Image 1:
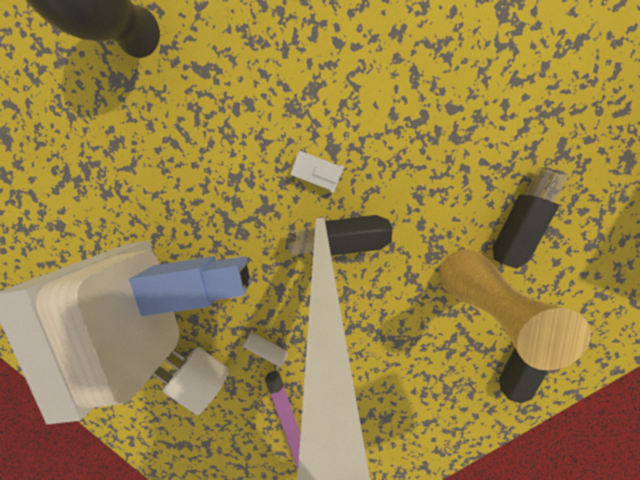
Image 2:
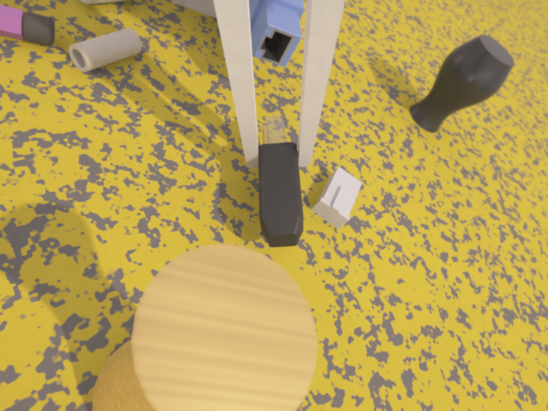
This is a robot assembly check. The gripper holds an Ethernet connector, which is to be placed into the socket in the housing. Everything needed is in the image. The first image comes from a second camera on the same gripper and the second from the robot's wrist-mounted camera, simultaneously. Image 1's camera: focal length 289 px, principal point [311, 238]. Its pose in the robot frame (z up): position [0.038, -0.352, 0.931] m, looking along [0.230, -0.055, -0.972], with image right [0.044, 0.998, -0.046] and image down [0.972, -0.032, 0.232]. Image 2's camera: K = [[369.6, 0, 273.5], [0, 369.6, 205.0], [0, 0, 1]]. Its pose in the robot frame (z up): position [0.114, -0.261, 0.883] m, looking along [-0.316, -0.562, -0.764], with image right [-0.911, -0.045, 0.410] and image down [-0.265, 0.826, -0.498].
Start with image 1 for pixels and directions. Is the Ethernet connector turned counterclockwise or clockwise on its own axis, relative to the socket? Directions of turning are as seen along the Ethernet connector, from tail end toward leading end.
counterclockwise
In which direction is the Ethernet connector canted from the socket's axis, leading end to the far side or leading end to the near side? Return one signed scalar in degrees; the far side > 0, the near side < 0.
0
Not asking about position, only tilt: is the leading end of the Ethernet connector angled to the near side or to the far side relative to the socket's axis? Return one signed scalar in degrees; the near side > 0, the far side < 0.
0
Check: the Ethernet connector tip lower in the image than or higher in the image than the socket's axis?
higher
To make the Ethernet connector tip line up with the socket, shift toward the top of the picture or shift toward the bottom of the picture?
down
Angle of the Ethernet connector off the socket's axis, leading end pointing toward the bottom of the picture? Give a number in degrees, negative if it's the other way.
-2
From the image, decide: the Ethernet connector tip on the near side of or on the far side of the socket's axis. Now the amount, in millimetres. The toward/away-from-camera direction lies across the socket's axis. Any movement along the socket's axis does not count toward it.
17.6 mm to the far side
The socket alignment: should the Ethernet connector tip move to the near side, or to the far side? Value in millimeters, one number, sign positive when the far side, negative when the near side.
-17.6
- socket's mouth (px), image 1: [244, 275]
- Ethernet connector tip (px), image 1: [289, 242]
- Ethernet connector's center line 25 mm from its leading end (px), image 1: [336, 237]
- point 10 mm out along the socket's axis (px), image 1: [265, 272]
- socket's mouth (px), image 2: [276, 47]
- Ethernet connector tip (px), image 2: [276, 125]
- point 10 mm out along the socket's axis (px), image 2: [278, 64]
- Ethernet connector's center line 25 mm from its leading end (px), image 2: [279, 174]
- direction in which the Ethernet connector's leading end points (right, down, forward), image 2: [-0.04, -0.84, 0.54]
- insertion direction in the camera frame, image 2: [-0.07, -0.85, 0.52]
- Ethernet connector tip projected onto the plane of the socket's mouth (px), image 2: [273, 91]
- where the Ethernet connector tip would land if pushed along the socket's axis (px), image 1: [252, 248]
